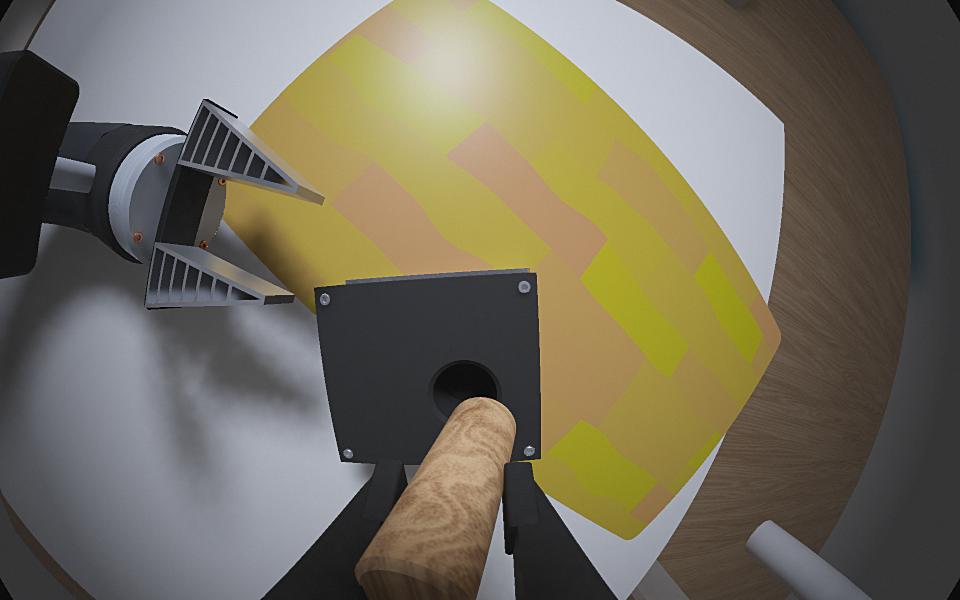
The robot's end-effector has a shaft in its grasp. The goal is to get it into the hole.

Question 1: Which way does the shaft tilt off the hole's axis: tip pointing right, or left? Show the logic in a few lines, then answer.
Tip at (483, 424)
50 mm back along its center line: (449, 508)
If it were straight, that would be at (485, 502)
The difference has a component of 36.0 px left
At about 3.79 px/mm, that's 36.0 / 3.79 = 9.5 mm
Its tail end leans asin(9.5 / 50) = 11° that way, so its tip points right
Answer: right

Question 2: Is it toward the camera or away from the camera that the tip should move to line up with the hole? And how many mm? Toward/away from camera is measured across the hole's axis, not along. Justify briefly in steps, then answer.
Tip at (483, 424), hole at (464, 395)
Gap along the axis ≈ 13.4 mm
Pushed straight in, it lands at (483, 411)
Its miss has a component of 14.9 px away from the camera
Scale that way ≈ 2.15 px/mm
Offset = 14.9 / 2.15 = 6.9 mm
Answer: toward, 6.9 mm

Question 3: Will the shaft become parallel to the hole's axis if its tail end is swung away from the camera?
no
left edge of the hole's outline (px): (432, 393)
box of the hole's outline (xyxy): [432, 364, 497, 424]
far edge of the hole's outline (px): (463, 424)
